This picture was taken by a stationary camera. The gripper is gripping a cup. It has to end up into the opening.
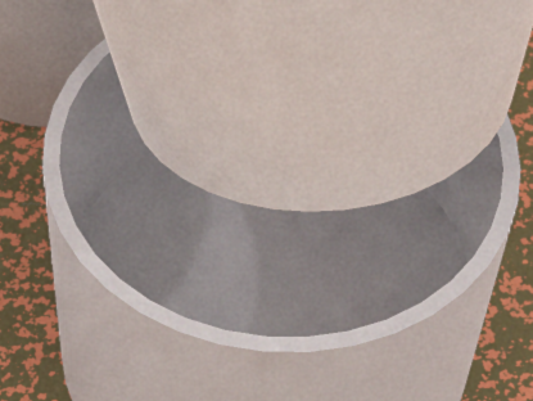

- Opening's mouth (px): (279, 152)
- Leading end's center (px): (318, 79)
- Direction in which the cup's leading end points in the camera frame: [0.11, 0.68, 0.72]
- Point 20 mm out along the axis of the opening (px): (289, 46)
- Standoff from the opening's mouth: 5.2 mm
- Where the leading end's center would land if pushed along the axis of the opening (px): (315, 106)
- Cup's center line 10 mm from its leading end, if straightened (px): (324, 26)
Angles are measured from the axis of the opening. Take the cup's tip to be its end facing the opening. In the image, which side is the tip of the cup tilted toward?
Right
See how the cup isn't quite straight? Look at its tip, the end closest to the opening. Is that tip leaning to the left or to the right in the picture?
Right
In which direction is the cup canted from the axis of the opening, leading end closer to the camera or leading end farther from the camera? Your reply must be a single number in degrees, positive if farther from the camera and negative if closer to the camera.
-8
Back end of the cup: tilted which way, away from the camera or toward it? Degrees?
Away from the camera, 8°
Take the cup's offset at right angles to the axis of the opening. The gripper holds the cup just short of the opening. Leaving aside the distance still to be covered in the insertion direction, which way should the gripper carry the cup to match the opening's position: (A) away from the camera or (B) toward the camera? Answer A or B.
B
